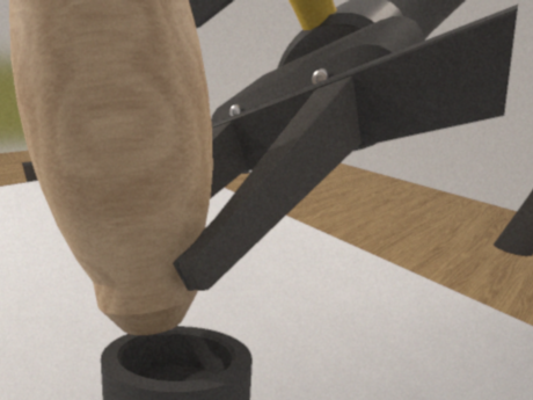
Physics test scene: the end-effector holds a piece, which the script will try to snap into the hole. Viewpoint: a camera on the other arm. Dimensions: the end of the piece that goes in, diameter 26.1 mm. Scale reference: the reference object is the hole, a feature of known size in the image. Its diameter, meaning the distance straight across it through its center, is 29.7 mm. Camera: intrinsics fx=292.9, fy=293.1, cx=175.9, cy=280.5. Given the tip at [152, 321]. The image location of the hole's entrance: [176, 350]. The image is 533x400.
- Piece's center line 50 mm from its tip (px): [119, 117]
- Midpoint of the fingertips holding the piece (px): [138, 273]
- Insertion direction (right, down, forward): [0.00, 0.98, 0.19]
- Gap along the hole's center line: 8 mm
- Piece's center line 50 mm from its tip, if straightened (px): [149, 118]
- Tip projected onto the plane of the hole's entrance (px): [152, 349]

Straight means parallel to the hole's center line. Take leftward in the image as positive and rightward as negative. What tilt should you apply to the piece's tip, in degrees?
8°

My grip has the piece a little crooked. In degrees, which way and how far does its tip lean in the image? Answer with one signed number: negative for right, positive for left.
-8°

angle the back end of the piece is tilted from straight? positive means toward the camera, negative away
+3°

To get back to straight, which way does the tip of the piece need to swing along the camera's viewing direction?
Toward the camera
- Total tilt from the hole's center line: 8 degrees
